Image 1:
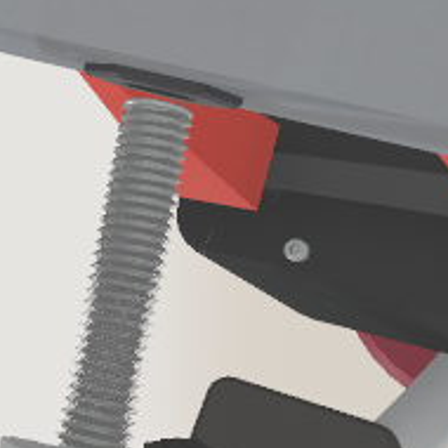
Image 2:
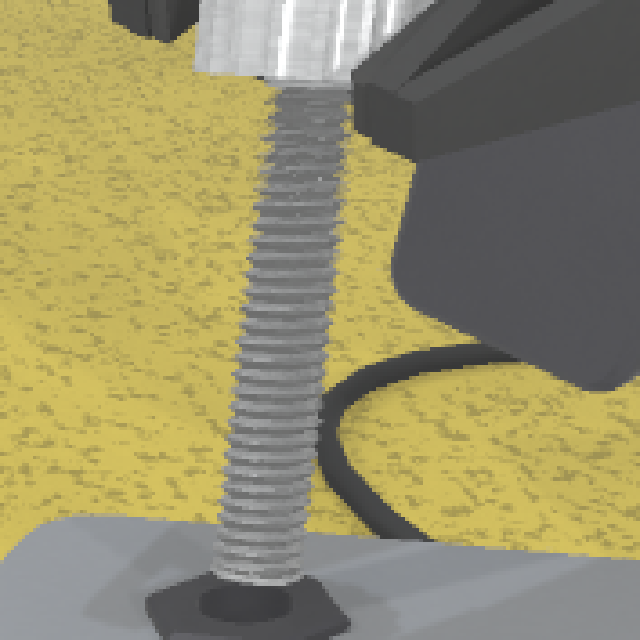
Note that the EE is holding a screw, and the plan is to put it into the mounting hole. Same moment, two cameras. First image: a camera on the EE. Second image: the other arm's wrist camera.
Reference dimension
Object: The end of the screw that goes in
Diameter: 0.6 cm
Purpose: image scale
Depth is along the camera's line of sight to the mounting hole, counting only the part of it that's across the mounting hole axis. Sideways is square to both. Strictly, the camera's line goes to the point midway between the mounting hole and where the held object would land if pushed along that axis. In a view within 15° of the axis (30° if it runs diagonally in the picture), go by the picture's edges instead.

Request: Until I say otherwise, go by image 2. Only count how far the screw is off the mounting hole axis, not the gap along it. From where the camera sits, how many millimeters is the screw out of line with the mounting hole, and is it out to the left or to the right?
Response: 0.6 mm, to the right

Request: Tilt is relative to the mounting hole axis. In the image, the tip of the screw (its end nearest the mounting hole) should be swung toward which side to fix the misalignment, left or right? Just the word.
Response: right

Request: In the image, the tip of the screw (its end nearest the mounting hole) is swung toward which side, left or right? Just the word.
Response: left

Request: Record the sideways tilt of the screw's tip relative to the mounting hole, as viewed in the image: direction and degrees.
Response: Left, 6°

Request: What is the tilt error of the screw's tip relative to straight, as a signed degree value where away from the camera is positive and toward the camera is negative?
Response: -9°

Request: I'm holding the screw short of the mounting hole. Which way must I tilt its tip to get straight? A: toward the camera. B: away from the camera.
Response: B

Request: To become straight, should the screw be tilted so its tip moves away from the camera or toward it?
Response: It should be tilted so its tip moves away from the camera.

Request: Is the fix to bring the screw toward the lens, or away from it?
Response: Toward the lens, 1.4 mm.

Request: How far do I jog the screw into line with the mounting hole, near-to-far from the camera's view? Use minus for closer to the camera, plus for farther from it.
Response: -1.4 mm
